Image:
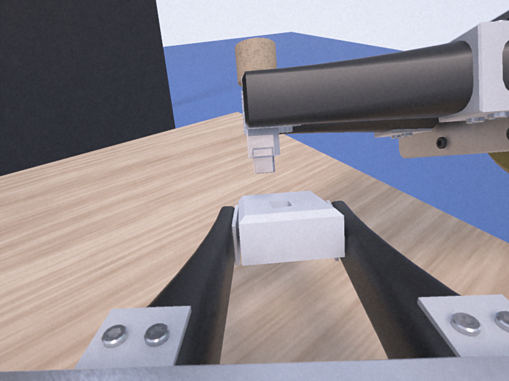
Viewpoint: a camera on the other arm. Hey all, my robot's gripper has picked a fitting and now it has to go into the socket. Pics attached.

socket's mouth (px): (280, 204)
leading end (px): (264, 172)
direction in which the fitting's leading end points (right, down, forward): [0.08, 0.99, 0.07]
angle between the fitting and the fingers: 90°
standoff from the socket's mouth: 11.8 mm
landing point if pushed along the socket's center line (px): (266, 205)
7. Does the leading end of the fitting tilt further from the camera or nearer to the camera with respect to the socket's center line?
nearer
